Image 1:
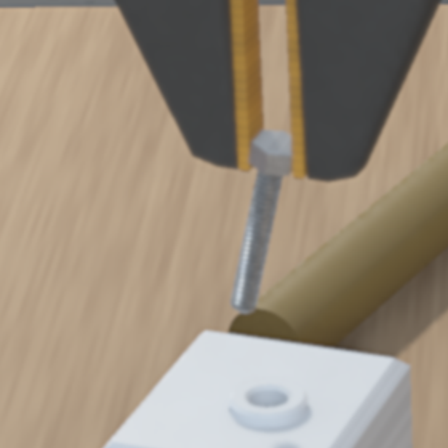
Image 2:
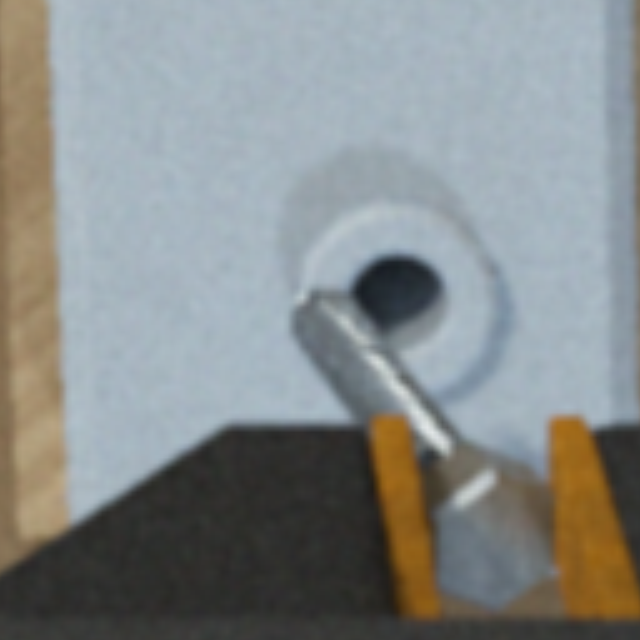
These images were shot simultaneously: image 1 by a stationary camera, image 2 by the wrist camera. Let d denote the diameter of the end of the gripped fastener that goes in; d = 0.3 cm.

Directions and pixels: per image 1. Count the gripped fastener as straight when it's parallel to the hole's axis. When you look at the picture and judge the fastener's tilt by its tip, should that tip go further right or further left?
The tip should go further right.

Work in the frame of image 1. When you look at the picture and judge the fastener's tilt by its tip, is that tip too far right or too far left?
The tip is too far left.

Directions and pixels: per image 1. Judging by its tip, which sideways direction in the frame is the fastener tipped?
Left

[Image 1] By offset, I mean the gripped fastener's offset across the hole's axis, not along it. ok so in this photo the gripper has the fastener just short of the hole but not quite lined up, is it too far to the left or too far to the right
too far to the left

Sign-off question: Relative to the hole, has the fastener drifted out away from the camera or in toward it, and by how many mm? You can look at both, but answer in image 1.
Out away from the camera, 4 mm

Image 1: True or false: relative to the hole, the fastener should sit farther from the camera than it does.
False

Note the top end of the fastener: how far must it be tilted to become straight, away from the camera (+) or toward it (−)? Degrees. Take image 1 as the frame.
8°

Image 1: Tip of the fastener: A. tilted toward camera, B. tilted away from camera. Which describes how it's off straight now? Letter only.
B
